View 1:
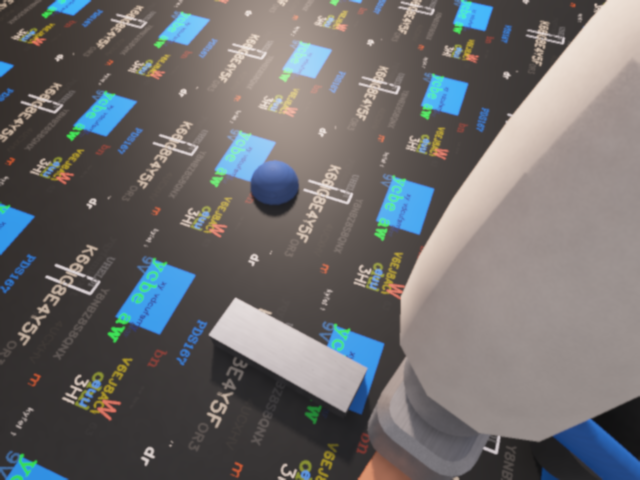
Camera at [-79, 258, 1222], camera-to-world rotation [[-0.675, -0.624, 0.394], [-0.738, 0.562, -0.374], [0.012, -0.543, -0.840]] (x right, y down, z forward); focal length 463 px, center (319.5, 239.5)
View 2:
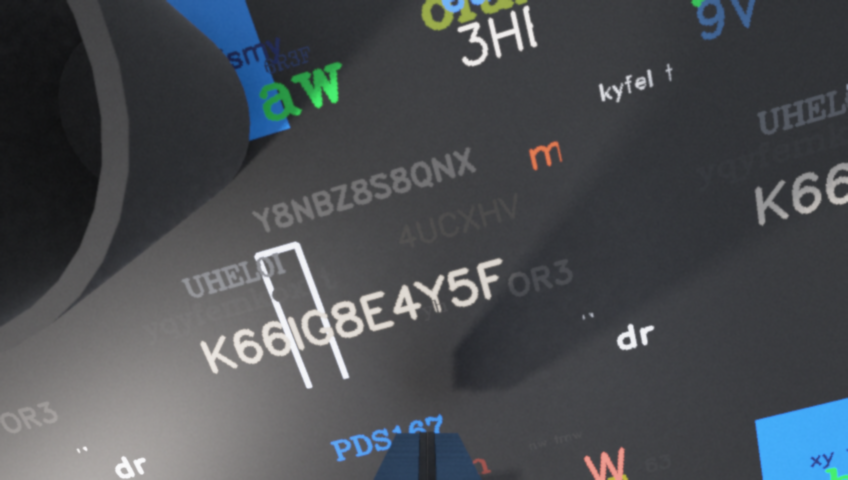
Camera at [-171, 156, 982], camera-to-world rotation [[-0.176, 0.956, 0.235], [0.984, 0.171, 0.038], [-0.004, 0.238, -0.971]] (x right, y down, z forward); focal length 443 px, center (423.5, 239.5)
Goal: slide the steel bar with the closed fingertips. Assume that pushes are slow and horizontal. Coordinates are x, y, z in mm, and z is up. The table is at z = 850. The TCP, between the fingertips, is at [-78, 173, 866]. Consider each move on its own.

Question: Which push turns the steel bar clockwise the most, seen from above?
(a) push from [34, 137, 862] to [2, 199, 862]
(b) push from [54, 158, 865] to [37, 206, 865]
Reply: (a)

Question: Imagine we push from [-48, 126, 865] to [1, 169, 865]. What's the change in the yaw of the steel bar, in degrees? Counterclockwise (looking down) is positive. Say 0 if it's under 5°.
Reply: -14

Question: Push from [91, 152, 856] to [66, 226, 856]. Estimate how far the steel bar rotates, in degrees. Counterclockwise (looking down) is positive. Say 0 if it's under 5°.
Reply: 37

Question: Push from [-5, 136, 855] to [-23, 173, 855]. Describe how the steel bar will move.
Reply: It slides, and turns clockwise by about 20° (seen from above).

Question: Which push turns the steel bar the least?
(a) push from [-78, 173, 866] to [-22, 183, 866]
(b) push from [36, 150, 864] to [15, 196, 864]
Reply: (a)

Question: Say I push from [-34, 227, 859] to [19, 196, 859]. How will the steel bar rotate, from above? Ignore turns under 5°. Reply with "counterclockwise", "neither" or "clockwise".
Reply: counterclockwise

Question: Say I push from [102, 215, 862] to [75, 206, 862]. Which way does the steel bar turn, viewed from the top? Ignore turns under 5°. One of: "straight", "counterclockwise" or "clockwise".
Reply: straight

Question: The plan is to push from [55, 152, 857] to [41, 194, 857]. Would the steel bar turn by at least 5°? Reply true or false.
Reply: true

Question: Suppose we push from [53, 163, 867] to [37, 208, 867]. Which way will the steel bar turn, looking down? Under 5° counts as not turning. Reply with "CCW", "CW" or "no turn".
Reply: CCW

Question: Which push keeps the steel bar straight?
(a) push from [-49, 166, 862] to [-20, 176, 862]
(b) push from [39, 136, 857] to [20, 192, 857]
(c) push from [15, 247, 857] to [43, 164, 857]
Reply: (a)
